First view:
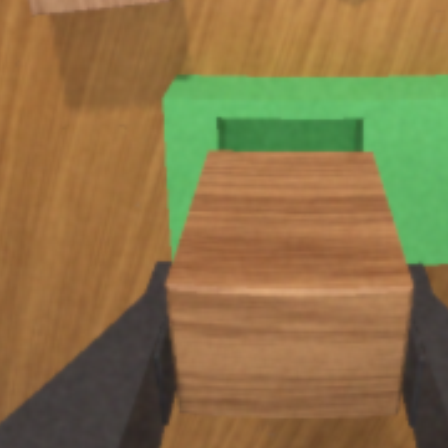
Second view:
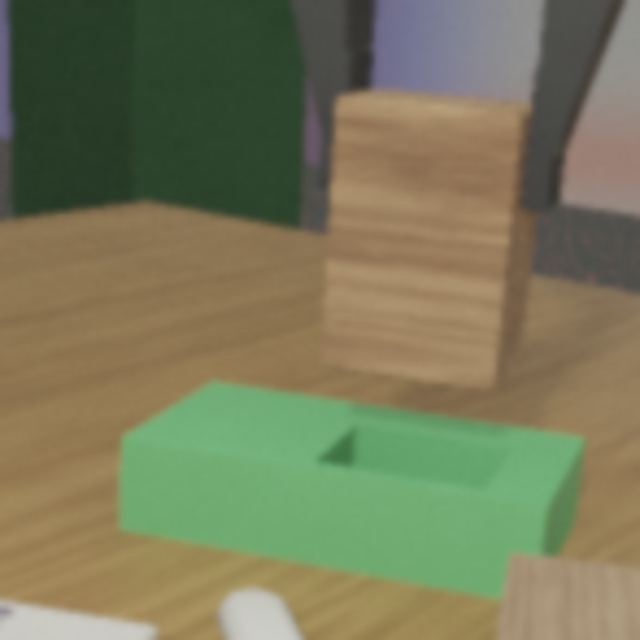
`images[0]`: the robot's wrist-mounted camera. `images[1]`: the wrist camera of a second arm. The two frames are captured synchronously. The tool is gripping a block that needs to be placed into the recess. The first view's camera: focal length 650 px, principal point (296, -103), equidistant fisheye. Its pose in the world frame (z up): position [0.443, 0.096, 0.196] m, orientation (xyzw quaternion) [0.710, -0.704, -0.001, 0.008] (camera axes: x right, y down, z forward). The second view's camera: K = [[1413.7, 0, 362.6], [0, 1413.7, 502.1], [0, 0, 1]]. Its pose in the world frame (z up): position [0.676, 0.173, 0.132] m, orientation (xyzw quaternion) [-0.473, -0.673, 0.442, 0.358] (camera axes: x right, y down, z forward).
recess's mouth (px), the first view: (290, 171)
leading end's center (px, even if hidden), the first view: (290, 207)
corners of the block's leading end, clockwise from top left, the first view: (211, 152), (369, 153), (364, 255), (215, 254)
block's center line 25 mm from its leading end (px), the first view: (289, 258)
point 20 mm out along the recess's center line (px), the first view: (290, 203)
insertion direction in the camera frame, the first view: [-0.01, -0.01, 1.00]
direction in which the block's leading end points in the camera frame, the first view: [-0.01, -0.01, 1.00]
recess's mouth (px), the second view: (416, 455)
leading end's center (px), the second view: (424, 364)
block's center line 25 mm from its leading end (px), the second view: (432, 258)
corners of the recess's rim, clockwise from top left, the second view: (314, 462), (356, 424), (514, 448), (485, 489)
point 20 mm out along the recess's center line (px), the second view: (423, 374)
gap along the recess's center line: 22.5 mm
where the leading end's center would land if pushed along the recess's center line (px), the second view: (416, 455)
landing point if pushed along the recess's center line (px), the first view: (290, 170)
